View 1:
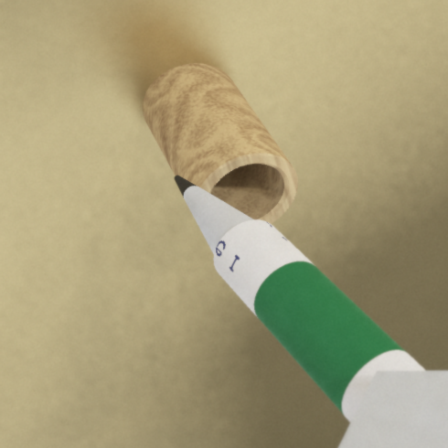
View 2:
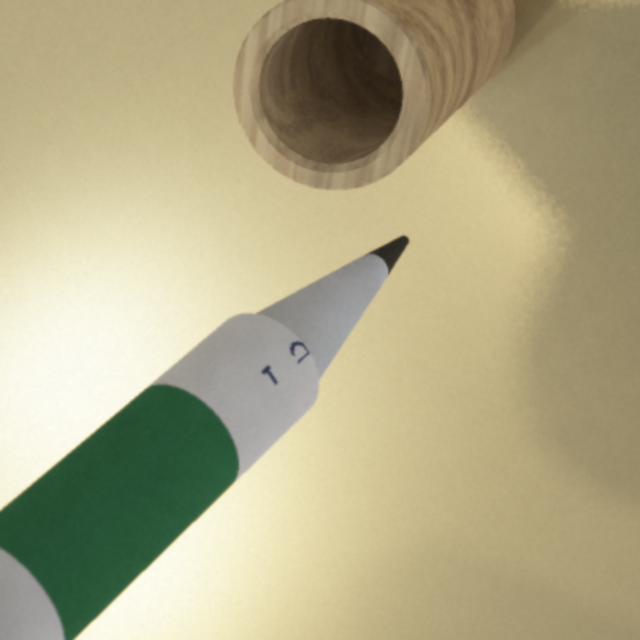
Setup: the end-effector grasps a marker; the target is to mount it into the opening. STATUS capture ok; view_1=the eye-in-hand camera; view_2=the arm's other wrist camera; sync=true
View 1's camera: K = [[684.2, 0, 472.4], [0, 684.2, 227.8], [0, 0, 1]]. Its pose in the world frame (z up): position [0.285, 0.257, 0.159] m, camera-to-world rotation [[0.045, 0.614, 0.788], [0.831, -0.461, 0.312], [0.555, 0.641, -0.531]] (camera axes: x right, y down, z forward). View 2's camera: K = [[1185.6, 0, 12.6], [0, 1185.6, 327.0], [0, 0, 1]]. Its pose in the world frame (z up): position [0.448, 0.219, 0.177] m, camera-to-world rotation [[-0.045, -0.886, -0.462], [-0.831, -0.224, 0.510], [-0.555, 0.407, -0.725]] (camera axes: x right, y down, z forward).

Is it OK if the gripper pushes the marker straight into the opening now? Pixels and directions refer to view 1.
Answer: Not yet. Swing the marker's back end 9° left and 7° away from the camera, pivoting on its leading end. Shift the marker 11.2 mm right and 16.5 mm away from the camera. Then push it straight in.
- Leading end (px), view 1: [177, 177]
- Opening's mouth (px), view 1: [249, 196]
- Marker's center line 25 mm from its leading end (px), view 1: [232, 235]
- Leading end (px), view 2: [404, 240]
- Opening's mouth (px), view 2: [325, 94]
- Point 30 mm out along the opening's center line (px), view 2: [219, 171]
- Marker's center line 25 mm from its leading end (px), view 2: [294, 339]
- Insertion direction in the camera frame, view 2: [0.56, -0.41, 0.73]
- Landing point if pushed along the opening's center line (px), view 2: [409, 234]
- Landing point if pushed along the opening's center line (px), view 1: [174, 172]

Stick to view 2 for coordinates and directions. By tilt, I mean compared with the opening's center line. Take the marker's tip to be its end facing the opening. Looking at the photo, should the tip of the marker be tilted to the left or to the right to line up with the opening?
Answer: To the left.

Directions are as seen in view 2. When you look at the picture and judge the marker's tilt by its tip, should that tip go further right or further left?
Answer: The tip should go further left.

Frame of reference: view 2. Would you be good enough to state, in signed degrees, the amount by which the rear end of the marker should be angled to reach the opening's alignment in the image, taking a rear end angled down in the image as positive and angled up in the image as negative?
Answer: -8°

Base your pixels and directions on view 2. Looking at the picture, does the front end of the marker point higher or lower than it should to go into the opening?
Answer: higher
